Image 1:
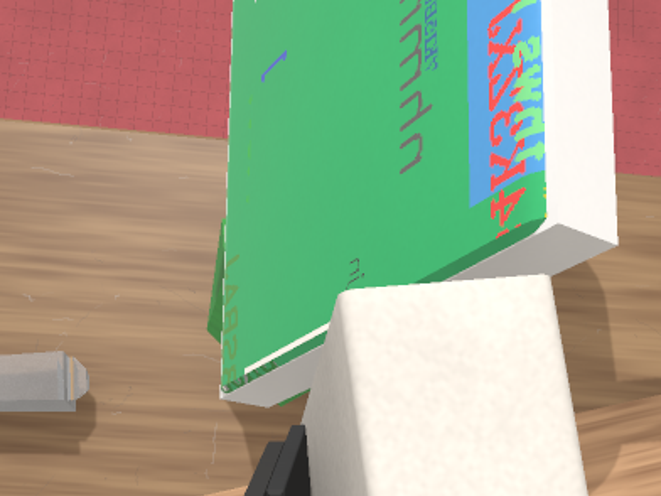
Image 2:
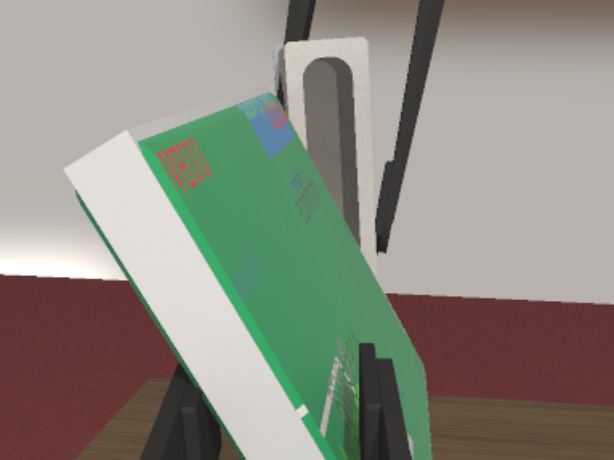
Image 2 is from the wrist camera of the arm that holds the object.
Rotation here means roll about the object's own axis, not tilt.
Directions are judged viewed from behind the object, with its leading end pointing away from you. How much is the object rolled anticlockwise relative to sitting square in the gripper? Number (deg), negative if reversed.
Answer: 28

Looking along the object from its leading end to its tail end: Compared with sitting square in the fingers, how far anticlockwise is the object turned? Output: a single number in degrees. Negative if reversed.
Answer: -28

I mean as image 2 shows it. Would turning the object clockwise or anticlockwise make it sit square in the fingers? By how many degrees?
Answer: 28 degrees clockwise

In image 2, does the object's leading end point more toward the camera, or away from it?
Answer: away
